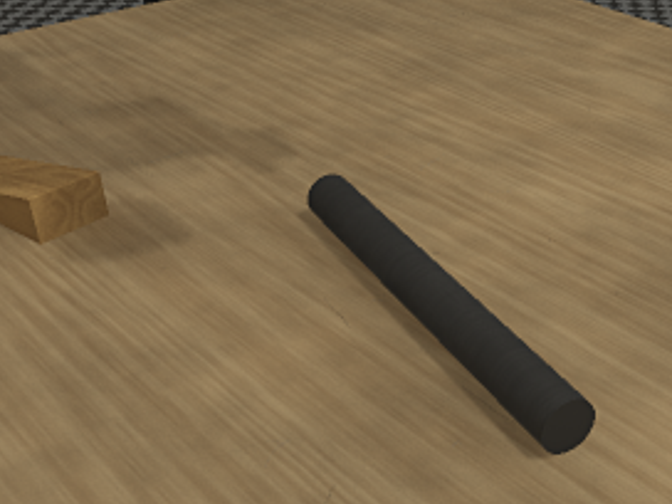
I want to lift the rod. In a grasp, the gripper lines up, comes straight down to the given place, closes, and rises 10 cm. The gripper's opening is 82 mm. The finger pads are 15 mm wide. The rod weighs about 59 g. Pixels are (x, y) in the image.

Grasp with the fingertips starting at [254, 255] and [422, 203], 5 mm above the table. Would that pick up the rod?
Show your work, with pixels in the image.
Way in: clear.
The fingers overlap it by 16 mm from their tips.
Width at the pads: 20 mm
Once gripped, the pads press on it head-on.
Weight: about 59 g
Center of mass: [429, 292], 74 mm horizontally from the middle of where it's gripped
The pads can hold that.
Answer: Yes
